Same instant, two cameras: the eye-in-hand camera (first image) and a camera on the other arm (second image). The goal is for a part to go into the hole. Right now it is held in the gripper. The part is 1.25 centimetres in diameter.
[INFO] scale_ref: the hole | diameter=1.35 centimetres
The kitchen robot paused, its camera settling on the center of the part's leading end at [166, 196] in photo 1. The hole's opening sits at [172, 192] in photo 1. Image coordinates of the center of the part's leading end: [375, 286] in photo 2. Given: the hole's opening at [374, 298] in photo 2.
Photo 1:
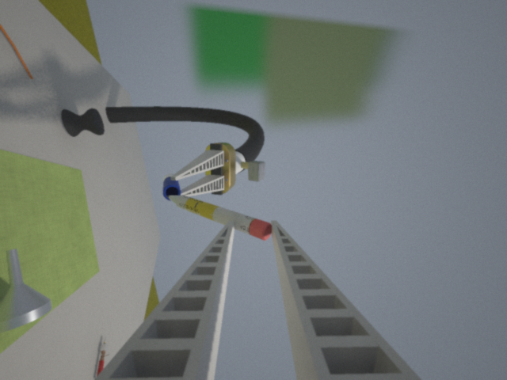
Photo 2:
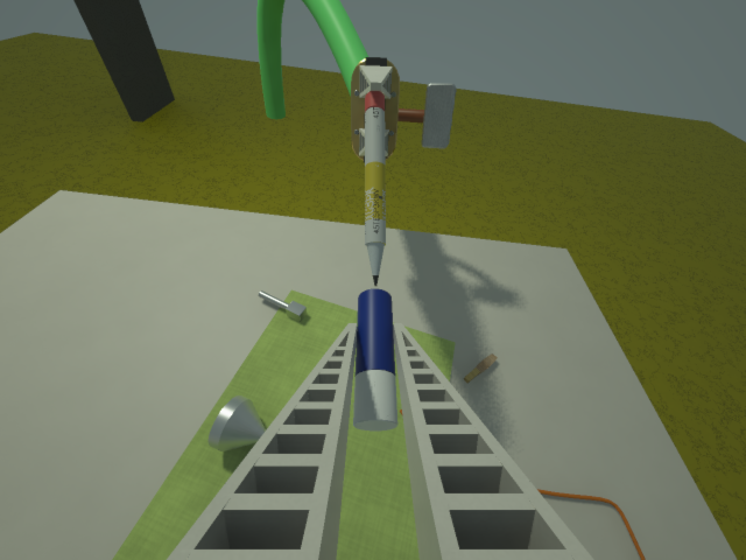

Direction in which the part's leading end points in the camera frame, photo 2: [0.00, 0.99, -0.13]
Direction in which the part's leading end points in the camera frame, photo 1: [-0.81, -0.18, 0.56]
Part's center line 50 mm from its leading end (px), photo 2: [375, 203]
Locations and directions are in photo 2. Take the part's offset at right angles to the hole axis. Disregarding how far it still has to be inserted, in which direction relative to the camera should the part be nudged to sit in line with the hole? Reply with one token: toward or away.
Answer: toward
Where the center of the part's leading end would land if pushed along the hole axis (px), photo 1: [166, 192]
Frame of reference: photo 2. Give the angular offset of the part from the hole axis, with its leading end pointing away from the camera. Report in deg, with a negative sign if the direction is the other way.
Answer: 31.2
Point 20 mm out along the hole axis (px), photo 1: [172, 198]
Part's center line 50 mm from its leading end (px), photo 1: [199, 207]
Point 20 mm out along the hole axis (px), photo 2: [374, 270]
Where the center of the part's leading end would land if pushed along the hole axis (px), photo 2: [375, 303]
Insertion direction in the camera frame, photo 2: [0.00, 0.78, -0.62]
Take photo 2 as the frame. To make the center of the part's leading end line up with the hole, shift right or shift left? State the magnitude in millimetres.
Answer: Left, 0.5 mm
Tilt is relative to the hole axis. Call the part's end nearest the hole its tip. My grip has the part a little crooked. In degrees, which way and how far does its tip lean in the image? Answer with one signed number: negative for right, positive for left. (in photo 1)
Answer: 31.2°
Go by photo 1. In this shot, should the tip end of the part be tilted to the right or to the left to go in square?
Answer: It should be tilted to the right.
